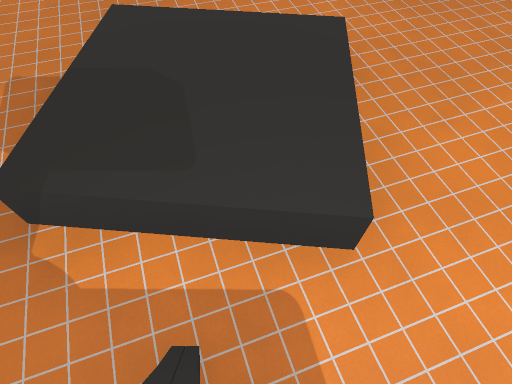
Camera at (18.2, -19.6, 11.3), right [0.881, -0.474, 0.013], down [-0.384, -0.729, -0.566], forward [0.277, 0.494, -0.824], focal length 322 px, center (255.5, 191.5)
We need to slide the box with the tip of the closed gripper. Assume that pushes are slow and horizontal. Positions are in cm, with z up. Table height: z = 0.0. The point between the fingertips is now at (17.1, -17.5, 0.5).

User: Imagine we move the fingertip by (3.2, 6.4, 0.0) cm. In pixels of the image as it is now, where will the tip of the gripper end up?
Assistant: (203, 170)

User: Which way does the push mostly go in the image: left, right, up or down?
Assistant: up

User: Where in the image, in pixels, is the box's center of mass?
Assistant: (210, 104)

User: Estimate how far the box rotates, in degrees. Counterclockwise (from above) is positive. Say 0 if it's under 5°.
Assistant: 0
